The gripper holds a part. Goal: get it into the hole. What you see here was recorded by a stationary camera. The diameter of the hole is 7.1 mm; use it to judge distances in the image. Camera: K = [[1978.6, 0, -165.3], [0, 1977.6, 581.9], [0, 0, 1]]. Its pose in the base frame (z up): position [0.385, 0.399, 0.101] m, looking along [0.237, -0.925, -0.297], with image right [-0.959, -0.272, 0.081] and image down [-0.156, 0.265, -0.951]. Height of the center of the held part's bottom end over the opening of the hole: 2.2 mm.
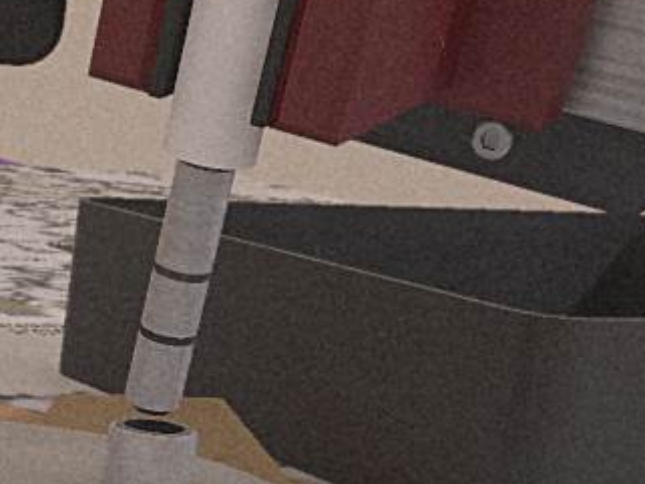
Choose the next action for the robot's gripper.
Swing the part's tail end 5° to the left and 11° away from the viewer, pivoting on its tip. Move the part 1 mm to the right. Then push it straight in.
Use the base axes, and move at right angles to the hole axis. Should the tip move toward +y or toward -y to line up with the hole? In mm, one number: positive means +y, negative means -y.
0
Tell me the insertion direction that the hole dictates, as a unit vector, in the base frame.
[0.00, 0.00, -1.00]
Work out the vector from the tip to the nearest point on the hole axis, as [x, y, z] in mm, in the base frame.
[-0.7, -0.3, 0.0]
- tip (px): (150, 407)
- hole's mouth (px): (154, 426)
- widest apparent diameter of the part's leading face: 39 px
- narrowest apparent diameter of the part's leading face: 15 px
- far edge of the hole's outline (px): (155, 420)
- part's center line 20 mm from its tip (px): (188, 242)
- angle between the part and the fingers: 90°
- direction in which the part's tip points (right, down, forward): [-0.13, 0.87, 0.48]
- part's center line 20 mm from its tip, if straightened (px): (173, 232)
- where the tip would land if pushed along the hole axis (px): (147, 426)
